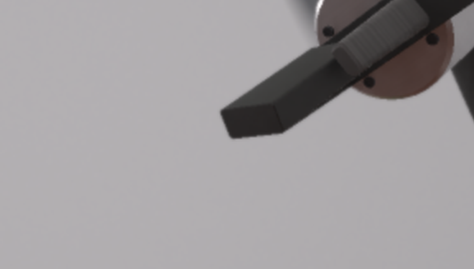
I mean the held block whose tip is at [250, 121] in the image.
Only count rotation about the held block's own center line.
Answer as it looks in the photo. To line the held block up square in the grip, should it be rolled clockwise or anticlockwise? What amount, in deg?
22° anticlockwise
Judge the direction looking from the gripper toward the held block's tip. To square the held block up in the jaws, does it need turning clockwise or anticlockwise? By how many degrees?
22° clockwise
